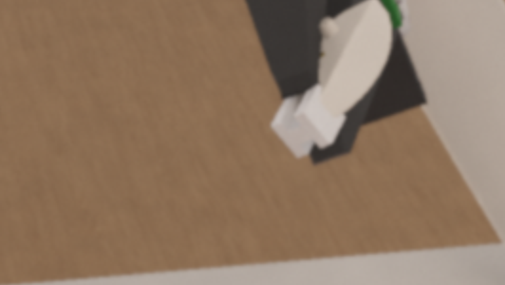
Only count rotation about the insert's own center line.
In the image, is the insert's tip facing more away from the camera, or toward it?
Toward
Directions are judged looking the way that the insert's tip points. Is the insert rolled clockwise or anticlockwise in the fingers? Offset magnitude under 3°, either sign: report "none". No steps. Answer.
Clockwise
